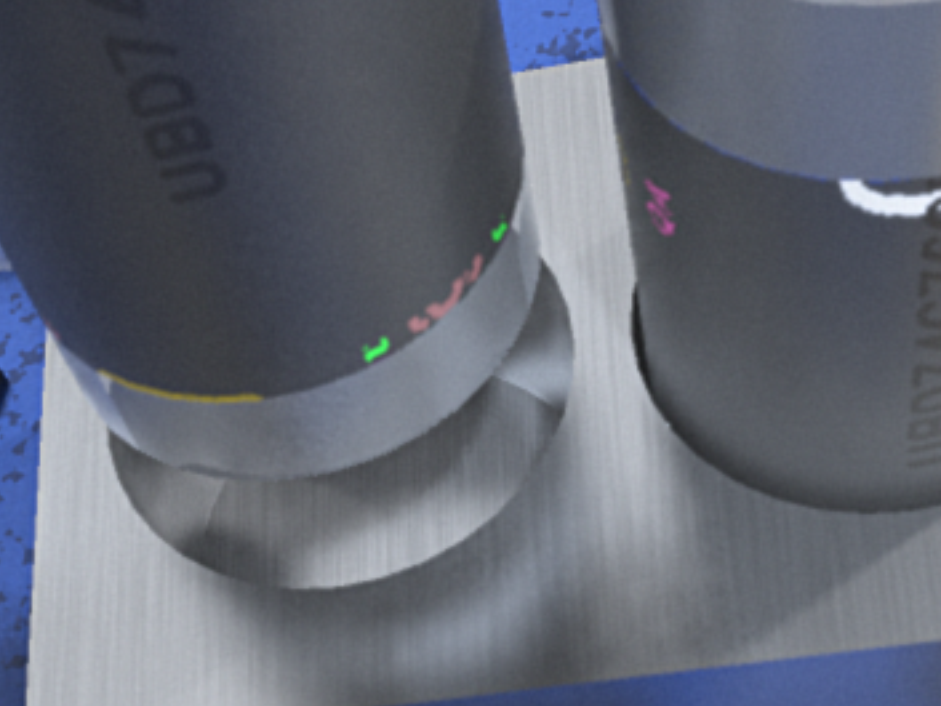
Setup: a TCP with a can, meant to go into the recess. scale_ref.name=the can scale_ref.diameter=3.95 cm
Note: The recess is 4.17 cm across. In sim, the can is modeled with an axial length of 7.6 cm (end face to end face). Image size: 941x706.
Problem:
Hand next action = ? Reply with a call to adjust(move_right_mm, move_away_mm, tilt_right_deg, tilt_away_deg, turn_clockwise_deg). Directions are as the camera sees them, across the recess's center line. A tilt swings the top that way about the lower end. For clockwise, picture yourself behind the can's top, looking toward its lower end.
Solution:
adjust(-0.1, -0.7, -1, -2, 0)
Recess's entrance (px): [335, 377]
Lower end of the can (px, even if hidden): [303, 293]
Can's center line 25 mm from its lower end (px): [213, 39]
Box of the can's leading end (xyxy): [96, 126, 517, 474]
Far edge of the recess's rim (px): [267, 206]
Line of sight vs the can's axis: 44.1°
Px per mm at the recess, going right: 11.6
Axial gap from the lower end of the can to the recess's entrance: 1.0 cm
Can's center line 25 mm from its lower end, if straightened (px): [207, 49]
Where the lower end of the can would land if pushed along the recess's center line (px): [334, 371]
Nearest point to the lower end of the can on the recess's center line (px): [304, 300]
